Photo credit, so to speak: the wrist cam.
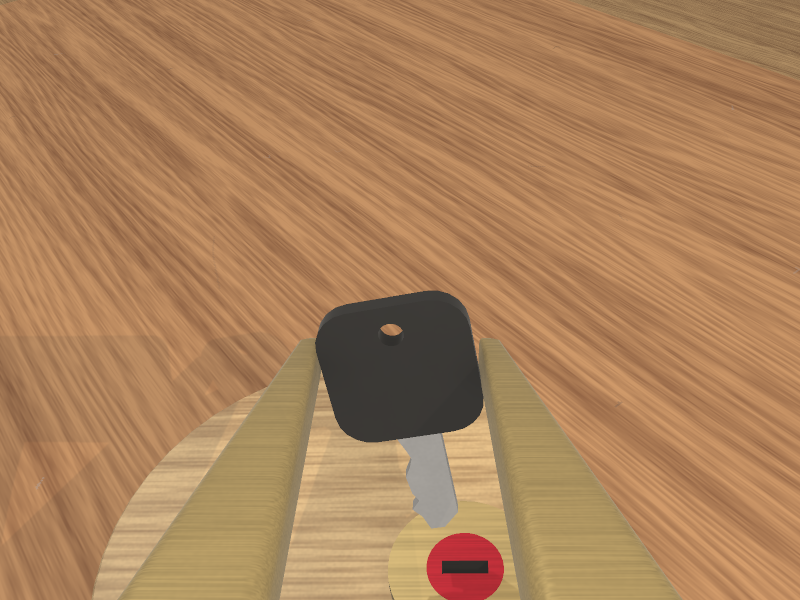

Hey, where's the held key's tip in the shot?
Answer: [438, 522]

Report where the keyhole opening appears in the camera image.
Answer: [465, 567]

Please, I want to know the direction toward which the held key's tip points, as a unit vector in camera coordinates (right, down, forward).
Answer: [0.20, 0.88, 0.43]

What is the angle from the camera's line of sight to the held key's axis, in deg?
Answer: 48°

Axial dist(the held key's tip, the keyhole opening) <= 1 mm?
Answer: No

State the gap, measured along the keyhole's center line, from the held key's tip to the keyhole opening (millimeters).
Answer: 9.2 mm

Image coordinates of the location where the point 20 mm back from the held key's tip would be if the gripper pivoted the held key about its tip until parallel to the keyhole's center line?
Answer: [433, 454]

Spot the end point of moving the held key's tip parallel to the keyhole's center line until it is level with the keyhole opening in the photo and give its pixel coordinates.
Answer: [439, 550]

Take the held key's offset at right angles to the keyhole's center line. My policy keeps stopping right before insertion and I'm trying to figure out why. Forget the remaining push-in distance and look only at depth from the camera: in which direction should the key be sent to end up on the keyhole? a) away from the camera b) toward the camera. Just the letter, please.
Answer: b

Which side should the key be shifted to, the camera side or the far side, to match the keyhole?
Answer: The camera side, 3.7 mm.

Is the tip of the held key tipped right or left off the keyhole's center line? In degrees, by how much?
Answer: Right, 8°

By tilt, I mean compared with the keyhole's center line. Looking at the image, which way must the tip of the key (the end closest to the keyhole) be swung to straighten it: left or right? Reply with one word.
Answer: left

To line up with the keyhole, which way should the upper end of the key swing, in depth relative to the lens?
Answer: Toward the lens

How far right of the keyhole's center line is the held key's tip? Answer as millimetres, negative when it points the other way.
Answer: -4.5

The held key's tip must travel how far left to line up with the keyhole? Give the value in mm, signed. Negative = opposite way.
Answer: -4.5
